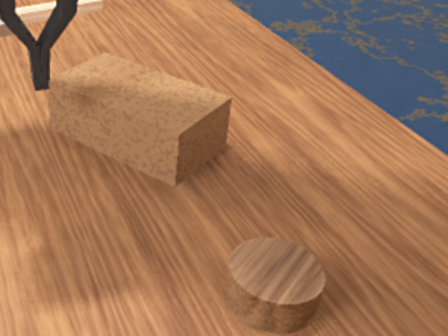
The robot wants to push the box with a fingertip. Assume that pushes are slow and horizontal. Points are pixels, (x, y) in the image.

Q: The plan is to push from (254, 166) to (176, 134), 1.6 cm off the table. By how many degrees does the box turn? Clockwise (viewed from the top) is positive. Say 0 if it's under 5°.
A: 0
